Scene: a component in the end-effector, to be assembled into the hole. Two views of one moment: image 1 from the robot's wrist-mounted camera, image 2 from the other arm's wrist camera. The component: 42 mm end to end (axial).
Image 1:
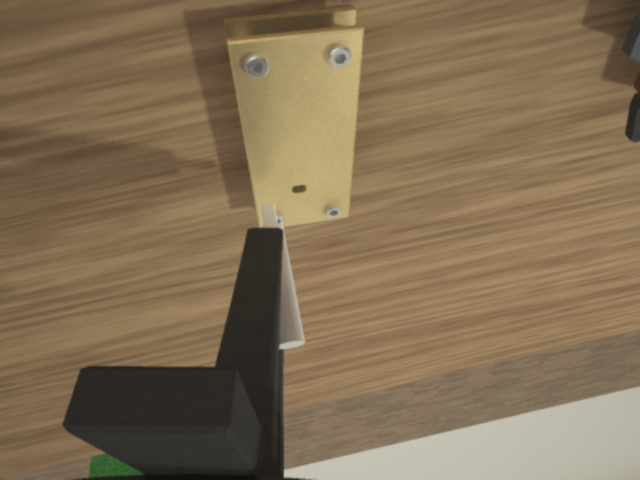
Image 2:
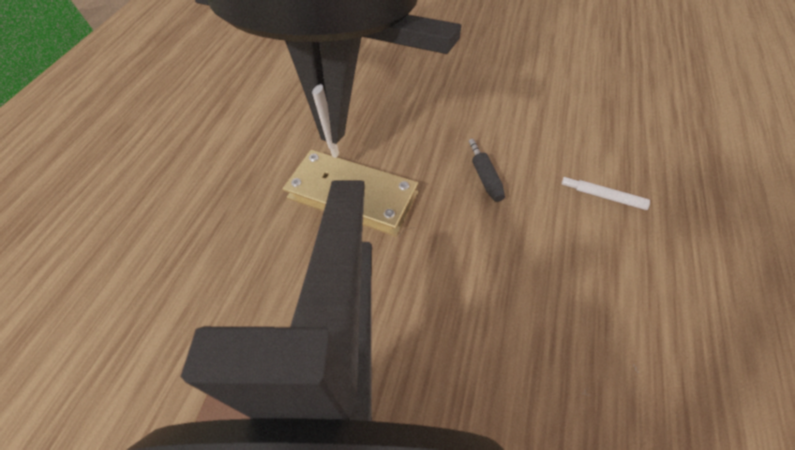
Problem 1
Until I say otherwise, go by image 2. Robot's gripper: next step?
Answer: Shift the component 8.3 mm to the left and 5.9 mm toward the viewer. Then slide it straight in.

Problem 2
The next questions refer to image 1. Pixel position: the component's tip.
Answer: (267,206)

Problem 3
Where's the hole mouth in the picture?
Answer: (299,189)

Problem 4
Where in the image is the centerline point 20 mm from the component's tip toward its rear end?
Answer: (277,265)

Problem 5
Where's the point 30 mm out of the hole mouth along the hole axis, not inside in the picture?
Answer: (318,275)

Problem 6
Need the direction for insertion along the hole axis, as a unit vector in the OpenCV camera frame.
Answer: [-0.19, -0.79, 0.58]

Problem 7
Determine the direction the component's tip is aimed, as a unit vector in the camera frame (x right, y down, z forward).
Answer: [-0.19, -0.79, 0.58]

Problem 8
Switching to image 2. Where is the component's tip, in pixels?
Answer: (335,154)

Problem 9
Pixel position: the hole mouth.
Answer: (325,175)

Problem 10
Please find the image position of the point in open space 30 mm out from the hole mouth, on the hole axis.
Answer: (311,134)

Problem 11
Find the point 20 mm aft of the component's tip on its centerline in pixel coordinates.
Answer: (327,126)

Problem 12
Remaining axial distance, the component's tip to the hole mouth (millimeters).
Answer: 6.6 mm

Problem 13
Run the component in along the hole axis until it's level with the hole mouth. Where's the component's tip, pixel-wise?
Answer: (338,162)

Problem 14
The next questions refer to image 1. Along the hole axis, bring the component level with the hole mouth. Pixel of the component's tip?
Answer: (264,188)
